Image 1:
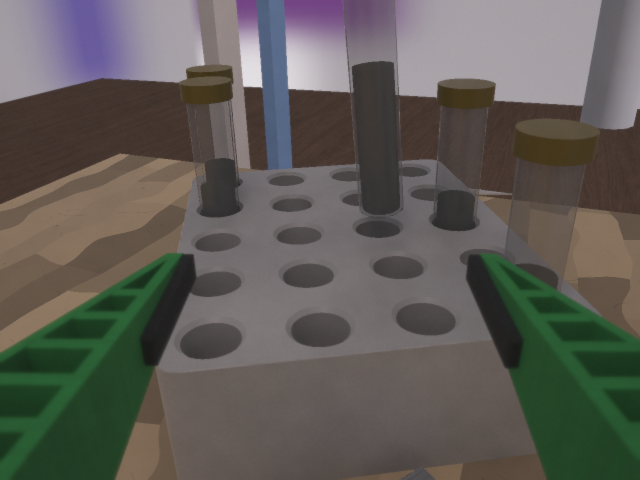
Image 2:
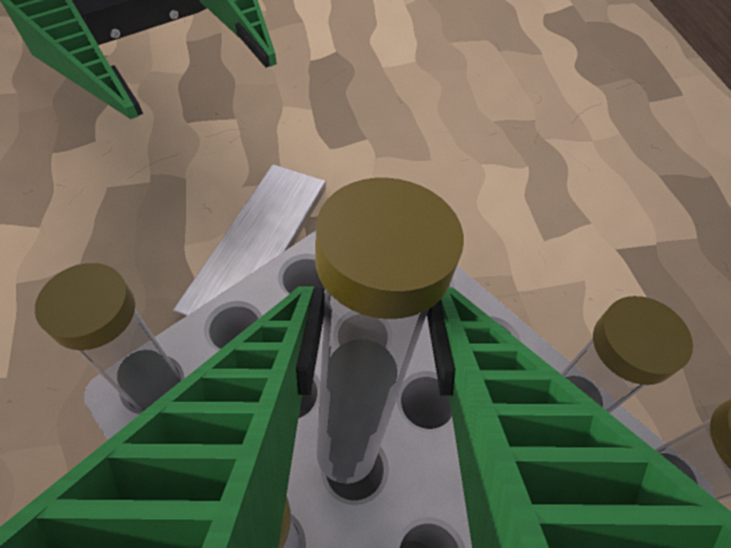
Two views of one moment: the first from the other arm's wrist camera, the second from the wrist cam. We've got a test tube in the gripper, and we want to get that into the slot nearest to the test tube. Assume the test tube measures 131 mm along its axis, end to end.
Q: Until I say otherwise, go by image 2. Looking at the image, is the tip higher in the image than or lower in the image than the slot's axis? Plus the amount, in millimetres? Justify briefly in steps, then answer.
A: Tip at [346, 453], slot at [354, 468]
Gap along the axis ≈ 11.8 mm
Pushed straight in, it lands at [346, 460]
Its miss has a component of 7.4 px toward the top of the picture
Scale that way ≈ 2.57 px/mm
Offset = 7.4 / 2.57 = 2.9 mm
Answer: higher, 2.9 mm
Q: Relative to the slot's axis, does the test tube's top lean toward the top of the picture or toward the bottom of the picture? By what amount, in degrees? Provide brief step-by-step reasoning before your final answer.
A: Tip at [346, 453]
50 mm back along its center line: [356, 402]
If it were straight, that would be at [346, 410]
The difference has a component of 8.5 px toward the top of the picture
At about 3.18 px/mm, that's 8.5 / 3.18 = 2.7 mm
Its top leans asin(2.7 / 50) = 3° that way, so its tip points toward the bottom of the picture
Answer: up, 3°
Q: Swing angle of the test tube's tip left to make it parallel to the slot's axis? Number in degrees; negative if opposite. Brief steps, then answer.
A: Tip at [346, 453]
50 mm back along its center line: [356, 402]
If it were straight, that would be at [346, 410]
The difference has a component of 9.9 px right
At about 3.26 px/mm, that's 9.9 / 3.26 = 3.0 mm
Its top leans asin(3.0 / 50) = 3° that way, so its tip points left
Answer: -3
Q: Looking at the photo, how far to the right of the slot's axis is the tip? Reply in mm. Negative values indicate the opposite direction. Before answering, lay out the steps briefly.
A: Tip at [346, 453], slot at [354, 468]
Gap along the axis ≈ 11.8 mm
Pushed straight in, it lands at [346, 460]
Its miss has a component of 8.7 px left
Scale that way ≈ 2.48 px/mm
Offset = 8.7 / 2.48 = 3.5 mm
Answer: -3.5
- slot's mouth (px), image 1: [377, 226]
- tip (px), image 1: [381, 209]
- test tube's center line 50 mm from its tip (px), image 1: [375, 113]
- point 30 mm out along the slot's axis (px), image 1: [379, 173]
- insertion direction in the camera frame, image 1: [0.03, 0.90, 0.44]
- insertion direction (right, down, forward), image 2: [-0.03, 0.55, 0.84]
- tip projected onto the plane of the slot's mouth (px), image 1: [380, 230]
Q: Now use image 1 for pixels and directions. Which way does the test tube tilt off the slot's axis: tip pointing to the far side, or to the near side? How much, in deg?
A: far side, 1°
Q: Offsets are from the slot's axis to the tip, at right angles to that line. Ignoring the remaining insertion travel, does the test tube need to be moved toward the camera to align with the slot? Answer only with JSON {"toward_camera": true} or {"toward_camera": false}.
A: {"toward_camera": false}
